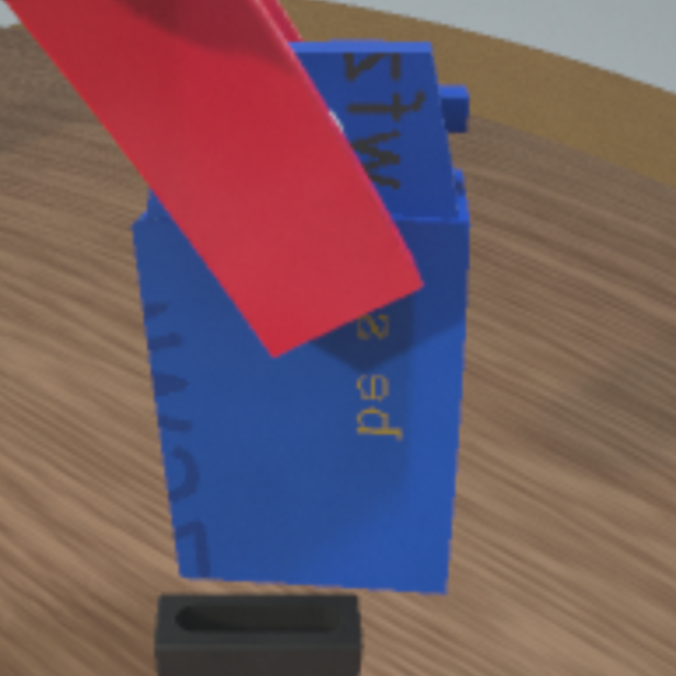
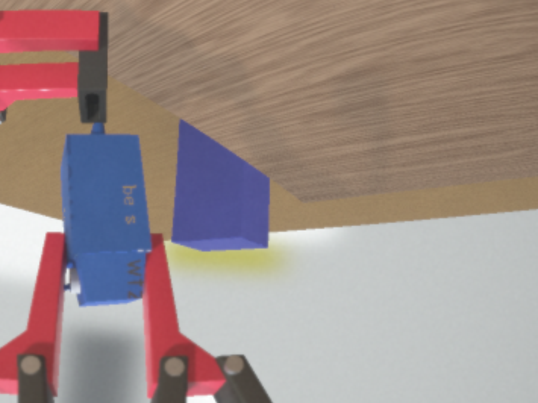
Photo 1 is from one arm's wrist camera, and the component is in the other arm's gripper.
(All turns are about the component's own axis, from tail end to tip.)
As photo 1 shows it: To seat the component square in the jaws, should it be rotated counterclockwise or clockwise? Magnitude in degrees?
9° counterclockwise
